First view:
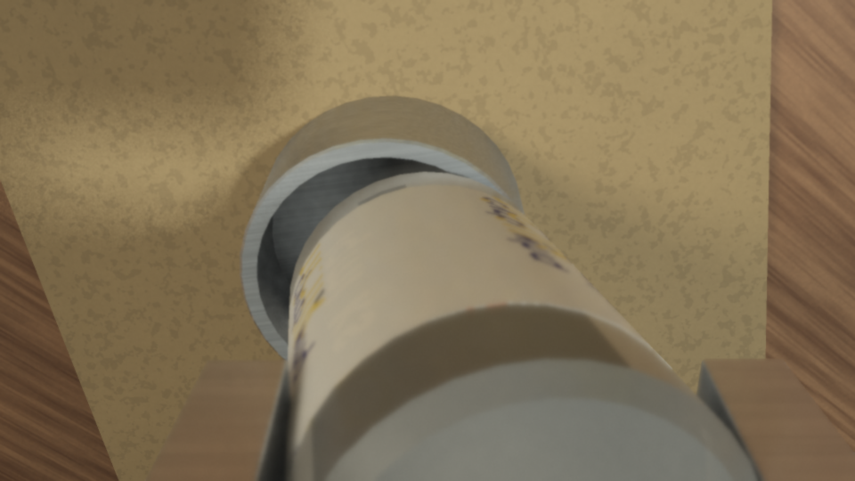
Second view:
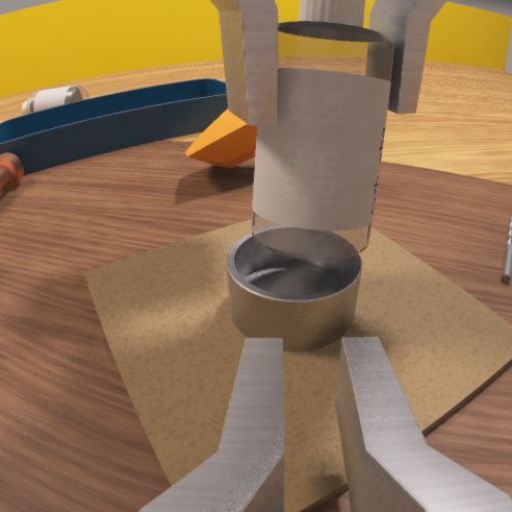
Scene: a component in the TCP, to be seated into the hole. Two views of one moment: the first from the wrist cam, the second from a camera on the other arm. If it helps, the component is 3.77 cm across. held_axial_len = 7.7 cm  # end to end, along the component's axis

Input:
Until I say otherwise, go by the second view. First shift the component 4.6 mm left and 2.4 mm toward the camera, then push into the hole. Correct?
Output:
Not yet. Swing the component's tail end 3 degrees left and 12 degrees toward the camera, pivoting on its leading end. Then make that move, and guide it straight in.
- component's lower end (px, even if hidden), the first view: (422, 297)
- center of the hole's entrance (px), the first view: (387, 279)
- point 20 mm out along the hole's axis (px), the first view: (381, 353)
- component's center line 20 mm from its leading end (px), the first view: (444, 354)
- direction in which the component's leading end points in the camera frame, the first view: [-0.14, -0.29, 0.95]
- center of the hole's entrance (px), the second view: (294, 257)
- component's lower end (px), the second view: (309, 240)
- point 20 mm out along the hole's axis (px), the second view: (296, 201)
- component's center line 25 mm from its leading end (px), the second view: (317, 163)
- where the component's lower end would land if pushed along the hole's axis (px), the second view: (308, 253)
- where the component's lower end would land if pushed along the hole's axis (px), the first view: (422, 279)
